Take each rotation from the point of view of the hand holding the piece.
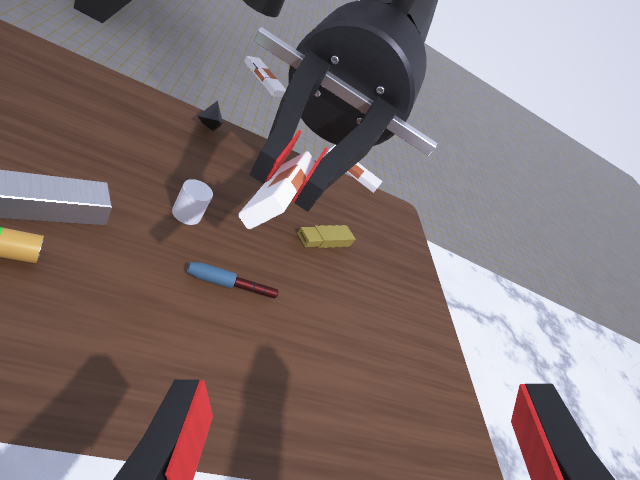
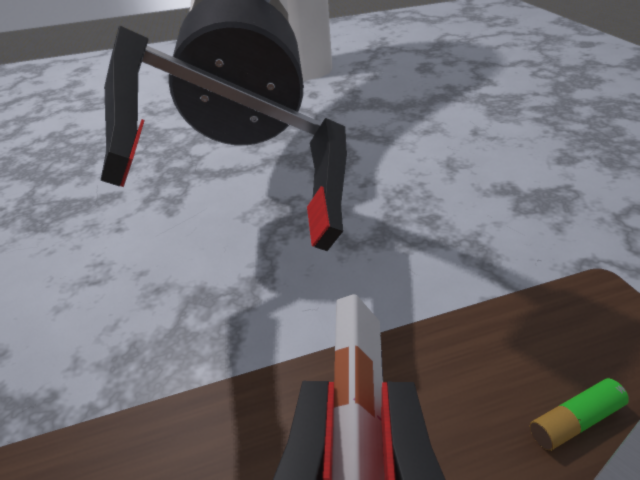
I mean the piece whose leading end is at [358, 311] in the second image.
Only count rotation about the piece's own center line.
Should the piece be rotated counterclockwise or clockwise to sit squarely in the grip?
clockwise
